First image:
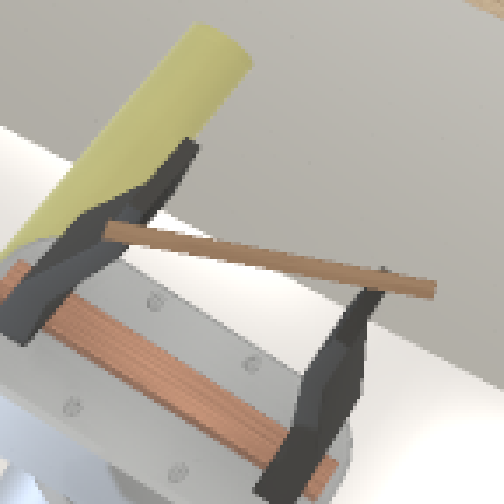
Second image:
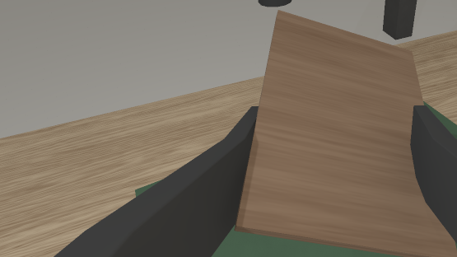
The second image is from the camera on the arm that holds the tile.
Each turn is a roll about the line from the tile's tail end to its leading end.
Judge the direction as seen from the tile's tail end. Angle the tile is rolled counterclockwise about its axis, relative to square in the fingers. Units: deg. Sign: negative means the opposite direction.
-21
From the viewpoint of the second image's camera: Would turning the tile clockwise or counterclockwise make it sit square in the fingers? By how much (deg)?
counterclockwise, 21°
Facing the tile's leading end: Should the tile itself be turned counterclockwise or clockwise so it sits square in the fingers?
clockwise
